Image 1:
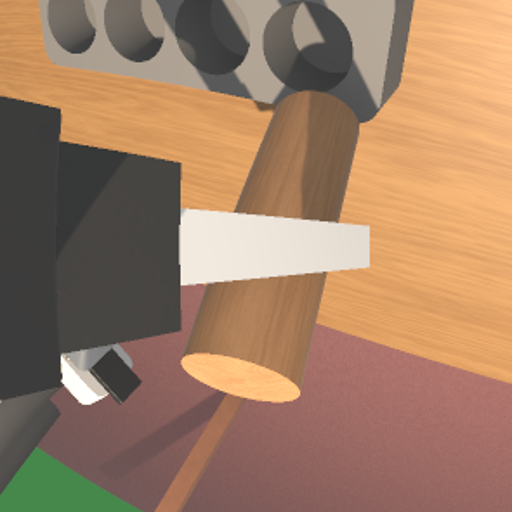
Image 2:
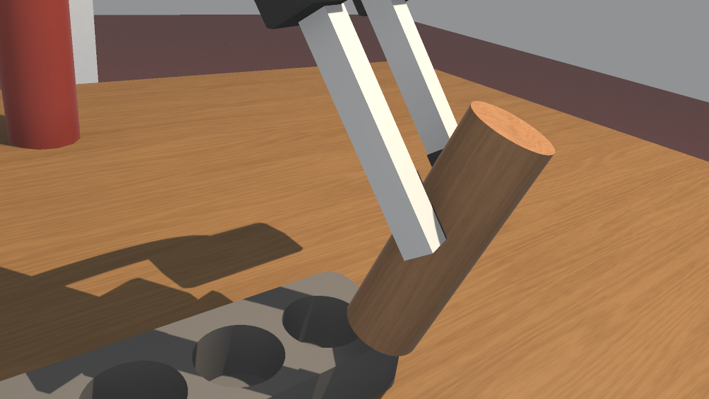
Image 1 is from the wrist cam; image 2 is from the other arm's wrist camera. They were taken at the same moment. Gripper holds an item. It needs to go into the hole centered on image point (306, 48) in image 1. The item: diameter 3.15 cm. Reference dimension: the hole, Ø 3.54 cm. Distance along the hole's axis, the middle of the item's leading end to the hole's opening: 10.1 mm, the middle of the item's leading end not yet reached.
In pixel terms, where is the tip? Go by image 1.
[316, 125]
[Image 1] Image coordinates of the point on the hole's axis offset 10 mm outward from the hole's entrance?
[294, 55]
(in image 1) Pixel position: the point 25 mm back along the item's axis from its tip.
[300, 175]
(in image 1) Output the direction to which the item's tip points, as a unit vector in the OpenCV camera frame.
[0.16, -0.82, 0.55]
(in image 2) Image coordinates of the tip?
[382, 324]
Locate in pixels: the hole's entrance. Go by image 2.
[323, 320]
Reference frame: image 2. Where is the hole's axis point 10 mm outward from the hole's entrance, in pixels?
[325, 301]
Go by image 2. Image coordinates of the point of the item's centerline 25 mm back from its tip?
[411, 280]
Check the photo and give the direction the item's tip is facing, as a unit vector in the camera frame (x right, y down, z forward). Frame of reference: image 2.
[-0.42, 0.78, 0.46]
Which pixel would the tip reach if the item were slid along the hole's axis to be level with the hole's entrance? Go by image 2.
[378, 344]
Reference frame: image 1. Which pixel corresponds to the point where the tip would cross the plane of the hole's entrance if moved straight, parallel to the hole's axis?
[326, 115]
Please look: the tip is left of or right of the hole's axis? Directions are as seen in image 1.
right
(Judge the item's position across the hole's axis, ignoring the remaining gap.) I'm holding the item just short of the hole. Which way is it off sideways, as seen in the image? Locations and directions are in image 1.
Right.
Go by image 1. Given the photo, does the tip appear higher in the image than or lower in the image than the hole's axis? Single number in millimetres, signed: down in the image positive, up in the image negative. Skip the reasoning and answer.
26
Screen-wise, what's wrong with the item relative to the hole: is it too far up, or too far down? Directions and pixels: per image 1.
It's too far down on the screen.
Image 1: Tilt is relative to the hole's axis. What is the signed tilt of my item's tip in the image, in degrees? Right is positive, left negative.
-9°
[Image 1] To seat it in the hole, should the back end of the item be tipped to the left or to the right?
left
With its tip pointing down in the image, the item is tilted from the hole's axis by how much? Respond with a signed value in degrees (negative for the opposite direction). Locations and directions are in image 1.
-17
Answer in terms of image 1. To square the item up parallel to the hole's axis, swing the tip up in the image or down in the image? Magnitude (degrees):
17° down
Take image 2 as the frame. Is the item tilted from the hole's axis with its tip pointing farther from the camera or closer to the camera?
farther
